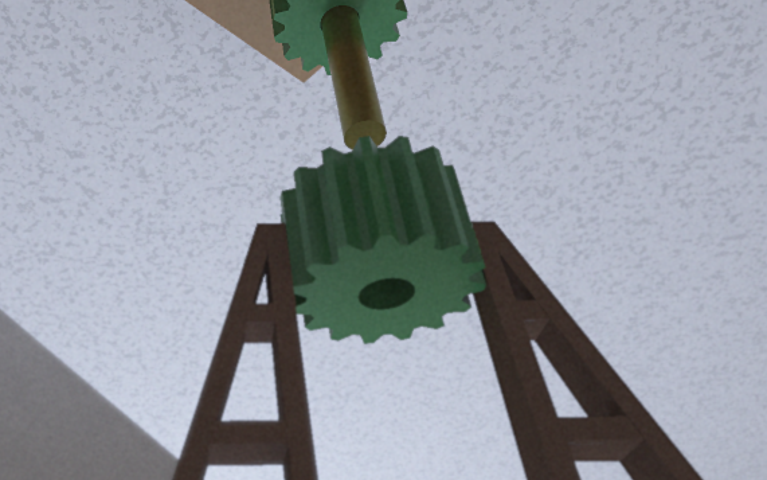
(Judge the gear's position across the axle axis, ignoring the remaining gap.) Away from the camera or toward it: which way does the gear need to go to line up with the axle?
away
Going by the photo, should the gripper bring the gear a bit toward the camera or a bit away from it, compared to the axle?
A bit away from the camera, 7 mm.
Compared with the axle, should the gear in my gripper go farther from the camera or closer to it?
It should go farther from the camera.
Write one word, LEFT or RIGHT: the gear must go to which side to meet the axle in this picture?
RIGHT
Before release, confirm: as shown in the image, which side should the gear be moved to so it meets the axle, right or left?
Right
